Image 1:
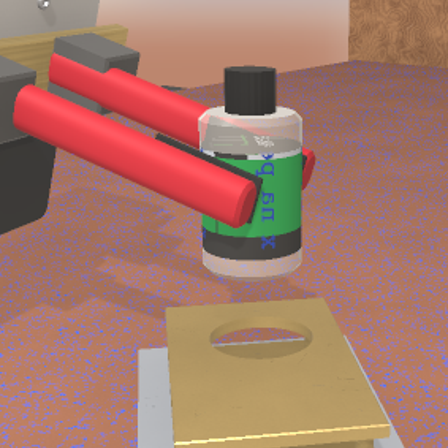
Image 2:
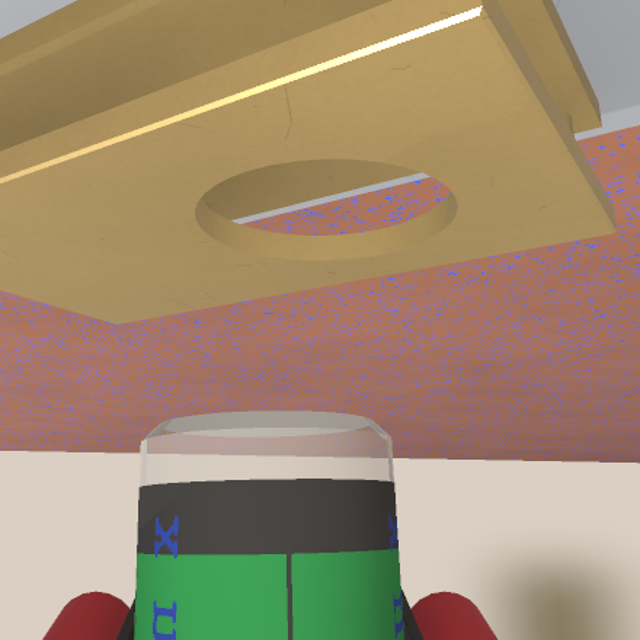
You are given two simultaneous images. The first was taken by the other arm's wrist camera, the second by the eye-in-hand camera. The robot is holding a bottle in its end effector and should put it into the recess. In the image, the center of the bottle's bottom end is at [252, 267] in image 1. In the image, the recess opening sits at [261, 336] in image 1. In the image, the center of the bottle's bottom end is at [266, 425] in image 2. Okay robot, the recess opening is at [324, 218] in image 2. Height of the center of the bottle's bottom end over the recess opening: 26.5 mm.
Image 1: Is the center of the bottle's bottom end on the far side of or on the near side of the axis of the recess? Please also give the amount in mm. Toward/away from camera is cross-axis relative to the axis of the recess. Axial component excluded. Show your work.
Image 1: leading end at [252, 267], recess at [261, 336]
Image 2: leading end at [266, 425], recess at [324, 218]
Let g be the gap along the axis, d the offset away from image 1's camera, and s the offset to the right in image 1
s ≈ -2.4 mm
In image 1 it looks 21.3 mm out along the axis: 0.91 g + 0.41 d = 21.3
In image 2 it looks -7.6 mm across the axis (right is positive): 0.93 d + 0.38 s = -7.6
Solving: g = 26.6 mm, d = -7.2 mm
Answer: near side, 7.2 mm
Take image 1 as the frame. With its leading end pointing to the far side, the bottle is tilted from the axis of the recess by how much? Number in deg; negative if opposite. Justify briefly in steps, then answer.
If it were straight, the bottle would be seen about 70° from end-on
It's seen about 71° from end-on
Its back end leans 71 - 70 = 1° to the far side, so its leading end points to the near side
Answer: -1
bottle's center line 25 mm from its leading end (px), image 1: [251, 187]
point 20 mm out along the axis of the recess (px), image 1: [260, 279]
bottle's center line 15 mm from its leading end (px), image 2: [268, 557]
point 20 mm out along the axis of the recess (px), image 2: [328, 370]
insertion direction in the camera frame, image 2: [0.00, -0.96, 0.29]
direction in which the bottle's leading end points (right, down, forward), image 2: [-0.02, -0.96, 0.29]
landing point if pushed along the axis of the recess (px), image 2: [266, 221]
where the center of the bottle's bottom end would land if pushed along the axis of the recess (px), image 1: [254, 346]
